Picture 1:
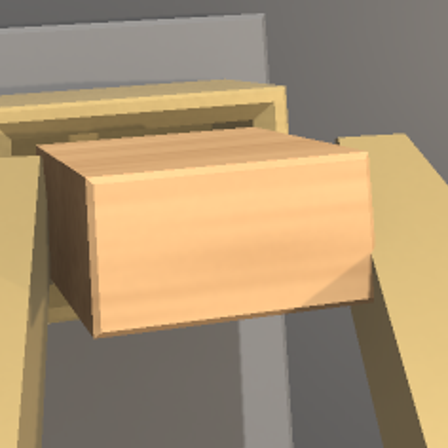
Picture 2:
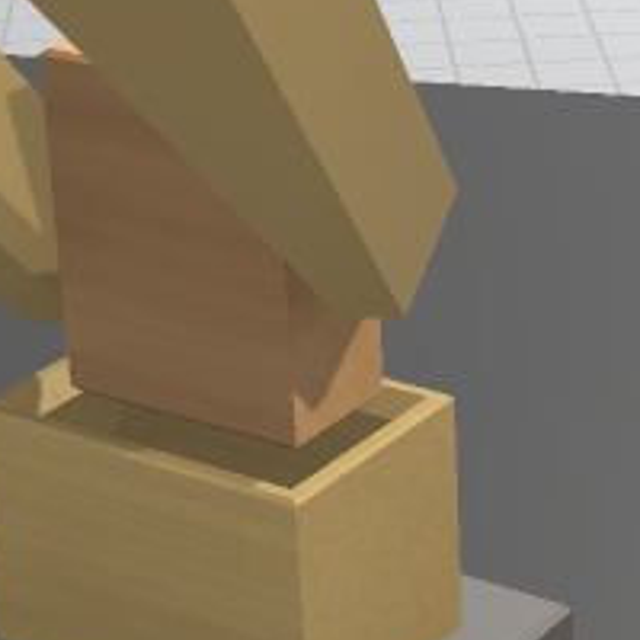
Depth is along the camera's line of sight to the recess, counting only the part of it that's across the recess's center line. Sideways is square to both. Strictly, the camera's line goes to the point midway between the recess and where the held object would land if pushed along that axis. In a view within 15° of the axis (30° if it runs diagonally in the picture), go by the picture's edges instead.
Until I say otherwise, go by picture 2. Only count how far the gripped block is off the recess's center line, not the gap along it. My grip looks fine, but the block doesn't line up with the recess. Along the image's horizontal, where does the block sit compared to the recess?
To the right of it.

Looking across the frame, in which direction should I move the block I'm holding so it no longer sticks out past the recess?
To the left.
